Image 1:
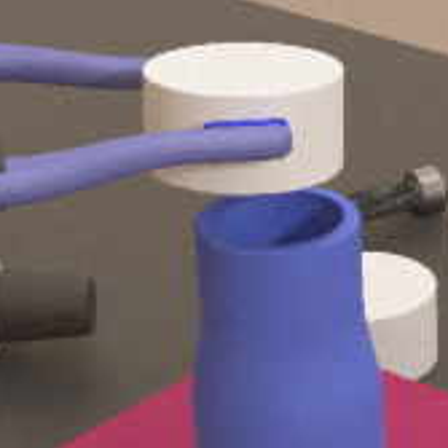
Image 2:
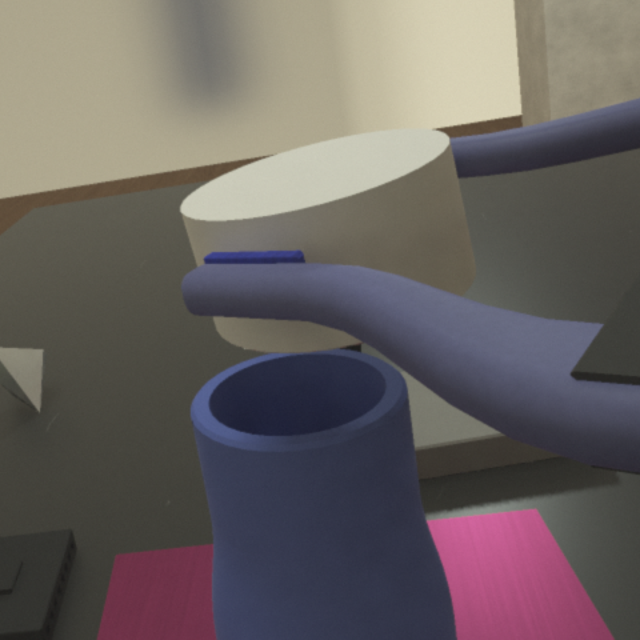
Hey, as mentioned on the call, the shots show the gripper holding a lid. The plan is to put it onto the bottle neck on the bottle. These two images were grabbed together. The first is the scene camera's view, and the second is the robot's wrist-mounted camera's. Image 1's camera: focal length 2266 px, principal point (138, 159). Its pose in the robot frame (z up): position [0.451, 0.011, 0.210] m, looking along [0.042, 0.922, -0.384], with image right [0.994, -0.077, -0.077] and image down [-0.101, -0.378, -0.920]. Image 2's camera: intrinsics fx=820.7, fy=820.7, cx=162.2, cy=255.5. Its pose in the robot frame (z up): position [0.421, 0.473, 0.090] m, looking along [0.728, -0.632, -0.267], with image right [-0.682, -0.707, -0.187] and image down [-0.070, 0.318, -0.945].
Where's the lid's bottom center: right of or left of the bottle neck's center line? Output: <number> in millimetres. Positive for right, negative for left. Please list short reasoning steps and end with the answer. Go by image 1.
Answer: Bottom at (243, 163), bottle neck at (276, 216)
Gap along the axis ≈ 13.6 mm
Pushed straight on, it lands at (247, 232)
Its miss has a component of 29.5 px left
Scale that way ≈ 5.45 px/mm
Offset = 29.5 / 5.45 = 5.4 mm
Answer: -5.4

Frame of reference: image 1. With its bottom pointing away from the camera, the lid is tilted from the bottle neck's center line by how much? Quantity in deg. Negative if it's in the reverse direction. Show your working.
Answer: If it were straight, the lid would be seen about 67° from end-on
It's seen about 72° from end-on
Its top leans 72 - 67 = 5° farther from the camera, so its bottom points closer to the camera
Answer: -5

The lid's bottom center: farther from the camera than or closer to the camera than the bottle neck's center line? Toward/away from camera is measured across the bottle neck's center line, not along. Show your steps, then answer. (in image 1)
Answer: Image 1: bottom at (243, 163), bottle neck at (276, 216)
Image 2: bottom at (340, 293), bottle neck at (295, 391)
Let g be the gap along the axis, d the offset away from image 1's camera, and s the offset to the right in image 1
s ≈ -5.4 mm
In image 1 it looks 9.9 mm out along the axis: 0.91 g + 0.41 d = 9.9
In image 2 it looks 8.2 mm across the axis (right is positive): -0.73 d - 0.68 s = 8.2
Solving: g = 13.7 mm, d = -6.2 mm
Answer: closer
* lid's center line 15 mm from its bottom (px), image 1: (243, 83)
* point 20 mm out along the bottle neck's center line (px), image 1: (270, 116)
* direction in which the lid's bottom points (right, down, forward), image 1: [0.01, 0.95, 0.31]
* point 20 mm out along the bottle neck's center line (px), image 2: (274, 259)
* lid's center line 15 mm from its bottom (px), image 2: (314, 191)
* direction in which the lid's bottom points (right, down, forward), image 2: [0.29, 0.92, 0.26]
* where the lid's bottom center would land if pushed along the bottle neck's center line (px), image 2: (353, 382)

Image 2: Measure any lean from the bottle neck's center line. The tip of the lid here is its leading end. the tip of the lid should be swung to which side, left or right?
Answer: left

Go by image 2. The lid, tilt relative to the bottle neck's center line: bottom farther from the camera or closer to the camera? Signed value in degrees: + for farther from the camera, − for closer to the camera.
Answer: 1
